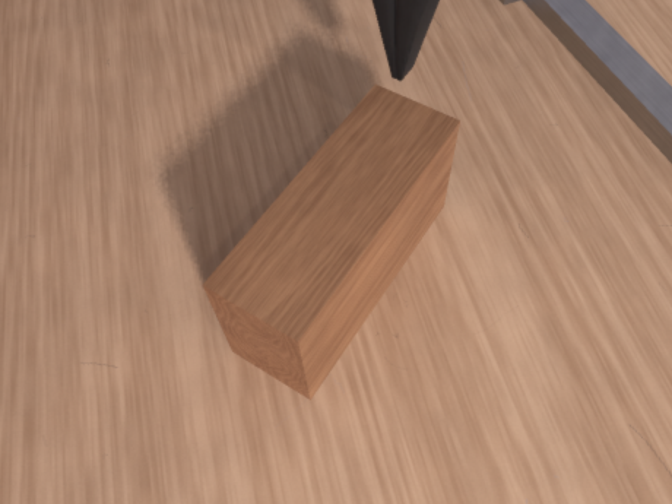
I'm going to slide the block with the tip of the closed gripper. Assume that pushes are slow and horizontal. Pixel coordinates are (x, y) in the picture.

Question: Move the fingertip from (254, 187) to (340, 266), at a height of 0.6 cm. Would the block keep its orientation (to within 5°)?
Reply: Yes.
